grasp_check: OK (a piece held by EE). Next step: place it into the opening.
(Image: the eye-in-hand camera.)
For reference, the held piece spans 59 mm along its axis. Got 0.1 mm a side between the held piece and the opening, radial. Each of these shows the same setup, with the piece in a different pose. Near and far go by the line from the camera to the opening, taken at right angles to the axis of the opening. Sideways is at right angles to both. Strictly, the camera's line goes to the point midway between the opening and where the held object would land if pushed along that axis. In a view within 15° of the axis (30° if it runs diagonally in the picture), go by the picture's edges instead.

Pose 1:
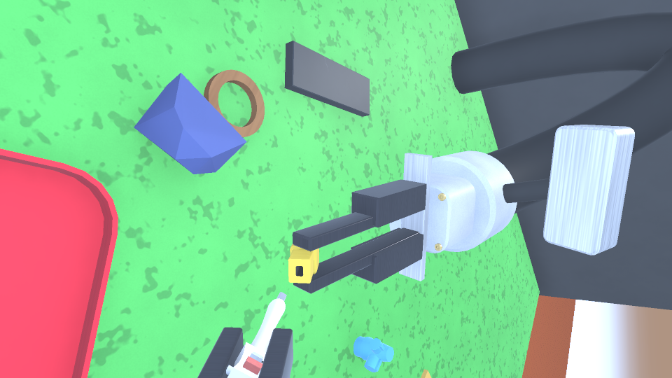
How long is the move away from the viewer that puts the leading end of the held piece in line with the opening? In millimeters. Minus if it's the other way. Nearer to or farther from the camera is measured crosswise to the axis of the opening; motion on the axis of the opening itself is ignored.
-9.2
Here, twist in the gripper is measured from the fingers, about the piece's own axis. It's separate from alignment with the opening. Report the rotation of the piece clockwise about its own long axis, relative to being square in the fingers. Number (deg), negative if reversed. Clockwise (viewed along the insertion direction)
29
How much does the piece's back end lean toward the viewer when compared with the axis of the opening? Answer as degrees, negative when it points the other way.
2
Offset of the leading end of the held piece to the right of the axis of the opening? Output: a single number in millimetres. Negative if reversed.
-3.3
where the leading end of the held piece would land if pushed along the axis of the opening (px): (286, 285)

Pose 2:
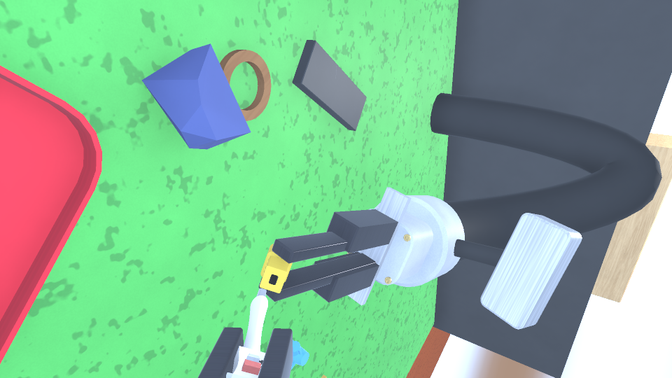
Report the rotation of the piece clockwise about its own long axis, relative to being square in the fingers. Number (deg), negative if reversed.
21
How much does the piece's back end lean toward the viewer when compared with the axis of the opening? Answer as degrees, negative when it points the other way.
2
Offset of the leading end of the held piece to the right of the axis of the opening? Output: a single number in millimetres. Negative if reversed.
-3.5
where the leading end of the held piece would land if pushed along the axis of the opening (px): (265, 279)

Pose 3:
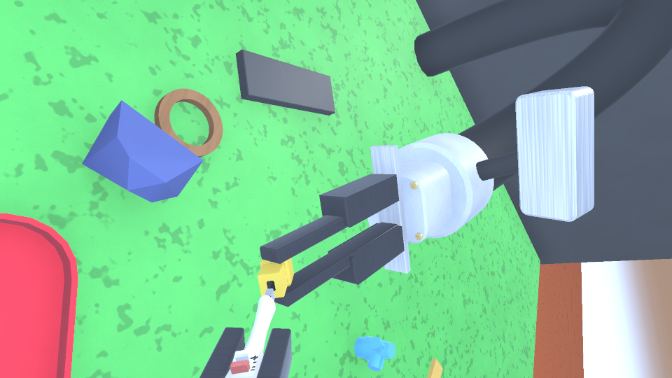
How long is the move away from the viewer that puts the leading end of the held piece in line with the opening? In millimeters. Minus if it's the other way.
-1.9
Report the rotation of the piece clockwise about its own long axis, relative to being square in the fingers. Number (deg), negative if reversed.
-10
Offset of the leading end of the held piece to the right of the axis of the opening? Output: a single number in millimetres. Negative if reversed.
0.9
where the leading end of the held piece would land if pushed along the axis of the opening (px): (271, 290)

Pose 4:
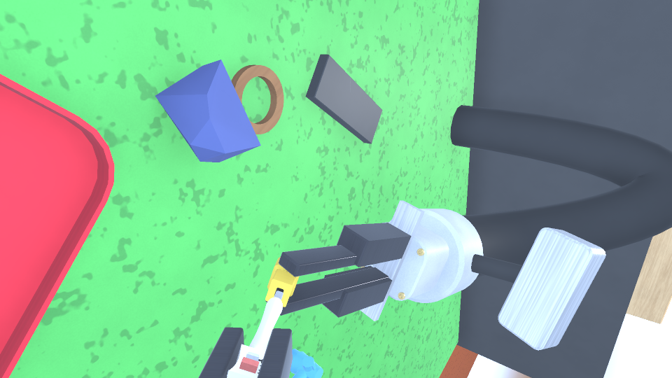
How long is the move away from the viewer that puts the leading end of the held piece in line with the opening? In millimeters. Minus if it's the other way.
4.3
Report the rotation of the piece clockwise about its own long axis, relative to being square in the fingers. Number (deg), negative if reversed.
17
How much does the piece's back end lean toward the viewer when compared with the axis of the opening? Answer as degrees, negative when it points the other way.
1
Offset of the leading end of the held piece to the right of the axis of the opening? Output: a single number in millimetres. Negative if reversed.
0.4
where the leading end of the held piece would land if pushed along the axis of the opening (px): (282, 285)

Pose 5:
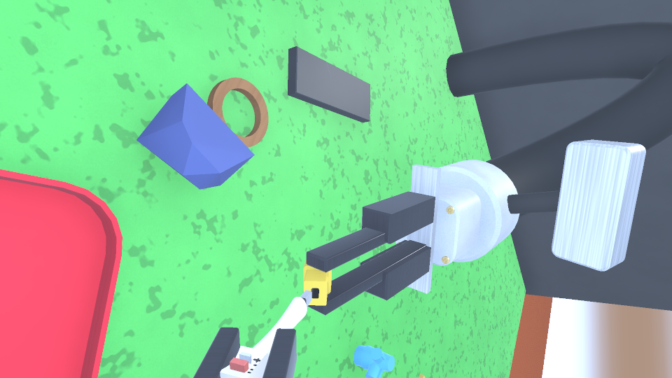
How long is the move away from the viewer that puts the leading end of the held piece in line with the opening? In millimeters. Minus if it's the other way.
1.4
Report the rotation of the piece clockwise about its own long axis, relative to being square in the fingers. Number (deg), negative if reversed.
0
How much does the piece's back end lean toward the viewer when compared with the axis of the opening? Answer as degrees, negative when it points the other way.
-3
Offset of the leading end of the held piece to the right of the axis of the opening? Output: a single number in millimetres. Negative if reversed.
-2.7
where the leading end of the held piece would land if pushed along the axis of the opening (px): (309, 289)

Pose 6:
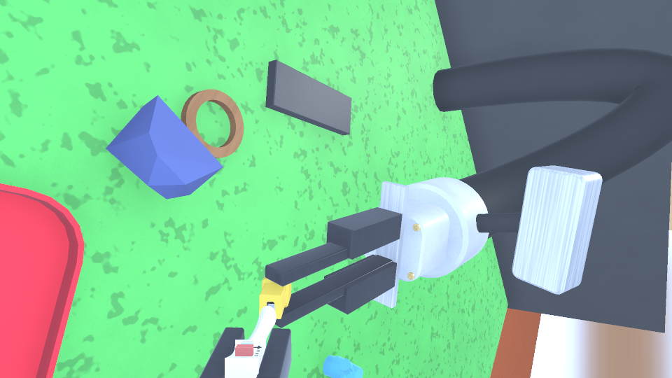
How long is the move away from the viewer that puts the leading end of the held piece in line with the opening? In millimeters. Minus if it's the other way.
2.8
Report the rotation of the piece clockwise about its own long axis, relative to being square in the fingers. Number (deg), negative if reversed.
0
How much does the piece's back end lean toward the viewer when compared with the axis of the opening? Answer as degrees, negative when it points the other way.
12
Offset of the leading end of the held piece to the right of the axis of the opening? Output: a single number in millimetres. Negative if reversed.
0.8
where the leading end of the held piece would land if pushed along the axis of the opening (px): (273, 302)

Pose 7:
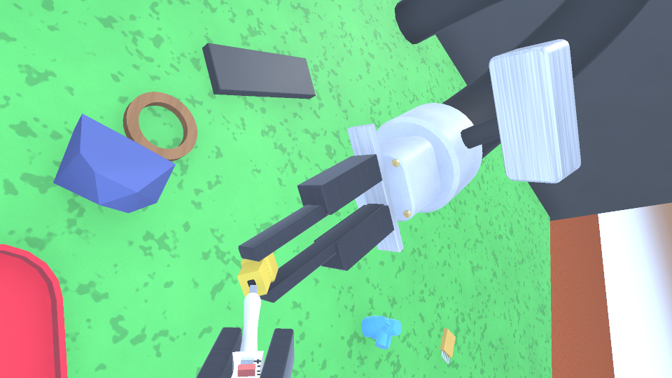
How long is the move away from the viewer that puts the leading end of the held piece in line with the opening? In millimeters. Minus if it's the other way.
-0.8
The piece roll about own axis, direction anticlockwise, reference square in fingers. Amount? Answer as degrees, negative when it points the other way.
-5
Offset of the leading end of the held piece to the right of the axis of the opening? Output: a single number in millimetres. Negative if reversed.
1.2
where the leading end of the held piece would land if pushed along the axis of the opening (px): (254, 287)

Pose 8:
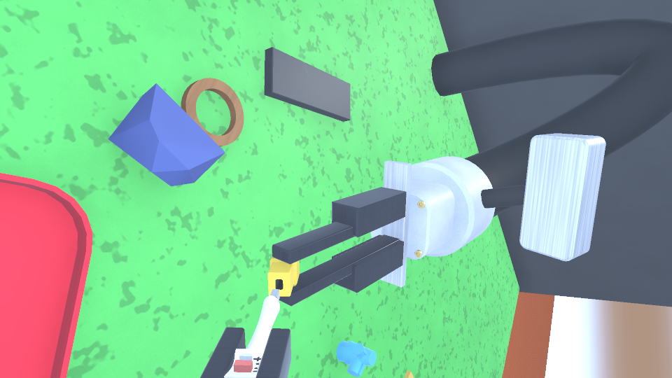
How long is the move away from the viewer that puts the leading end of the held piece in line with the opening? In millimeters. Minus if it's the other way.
0.0
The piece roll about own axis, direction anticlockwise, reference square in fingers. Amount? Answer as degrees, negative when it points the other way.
0
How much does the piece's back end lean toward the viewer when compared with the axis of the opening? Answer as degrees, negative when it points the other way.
0
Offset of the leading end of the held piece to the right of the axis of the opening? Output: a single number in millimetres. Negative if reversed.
0.0
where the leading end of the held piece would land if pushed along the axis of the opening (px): (279, 284)
